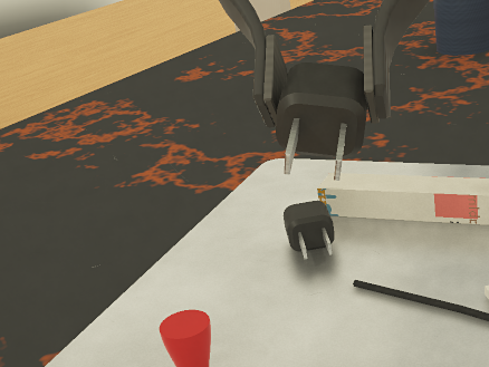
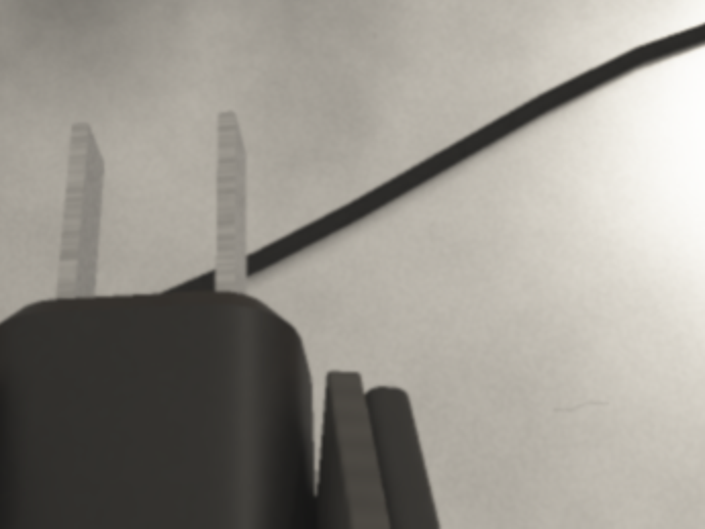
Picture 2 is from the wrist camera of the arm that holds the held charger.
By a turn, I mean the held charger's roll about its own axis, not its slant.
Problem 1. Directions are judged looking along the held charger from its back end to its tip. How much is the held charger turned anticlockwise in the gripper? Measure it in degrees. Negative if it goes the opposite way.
12

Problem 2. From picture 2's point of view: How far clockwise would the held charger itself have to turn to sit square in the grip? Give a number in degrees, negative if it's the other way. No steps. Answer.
12

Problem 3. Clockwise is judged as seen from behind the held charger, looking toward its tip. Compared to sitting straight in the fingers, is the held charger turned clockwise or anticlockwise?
Anticlockwise

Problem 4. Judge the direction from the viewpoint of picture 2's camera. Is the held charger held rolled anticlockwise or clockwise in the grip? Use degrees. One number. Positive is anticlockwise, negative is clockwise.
12
